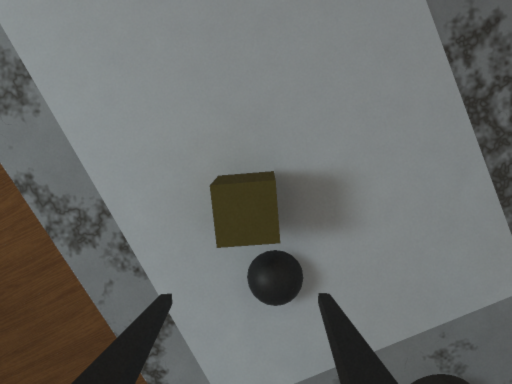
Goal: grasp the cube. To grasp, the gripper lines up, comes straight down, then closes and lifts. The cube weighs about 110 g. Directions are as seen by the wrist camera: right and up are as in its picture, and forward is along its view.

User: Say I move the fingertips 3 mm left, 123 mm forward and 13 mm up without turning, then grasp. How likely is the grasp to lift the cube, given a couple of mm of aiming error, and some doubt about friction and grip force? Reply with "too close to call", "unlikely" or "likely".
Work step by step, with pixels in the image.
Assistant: Open fingertips: [204, 236] and [287, 236]
Their height above the table: 33 mm
Way in: clear.
The fingers overlap it by 17 mm from their tips.
Width at the pads: 49 mm
Once gripped, the pads press on it head-on.
Weight: about 110 g
Center of mass: [247, 207], 24 mm horizontally from the middle of where it's gripped
The pads can hold that.
Answer: likely
